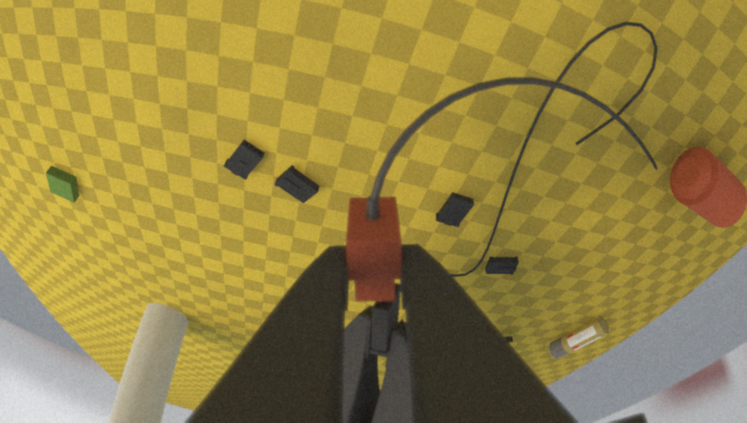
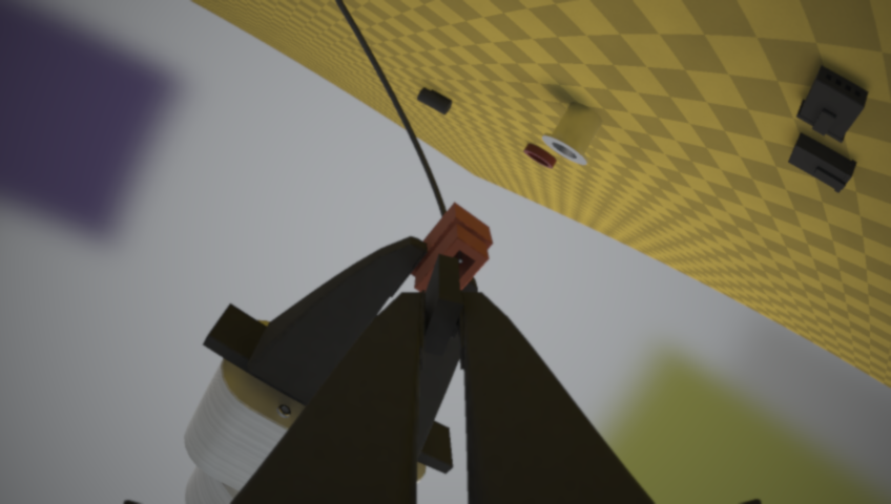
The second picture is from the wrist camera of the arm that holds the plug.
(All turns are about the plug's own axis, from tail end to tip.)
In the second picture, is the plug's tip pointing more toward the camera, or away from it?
Away

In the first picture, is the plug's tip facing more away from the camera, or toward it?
Toward

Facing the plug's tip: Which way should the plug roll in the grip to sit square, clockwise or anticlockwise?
Clockwise

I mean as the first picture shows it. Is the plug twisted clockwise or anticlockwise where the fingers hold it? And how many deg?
Anticlockwise, 17°

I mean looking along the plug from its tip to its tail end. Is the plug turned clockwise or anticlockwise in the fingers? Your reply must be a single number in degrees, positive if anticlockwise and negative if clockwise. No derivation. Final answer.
17

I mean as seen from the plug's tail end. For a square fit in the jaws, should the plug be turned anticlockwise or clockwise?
Anticlockwise
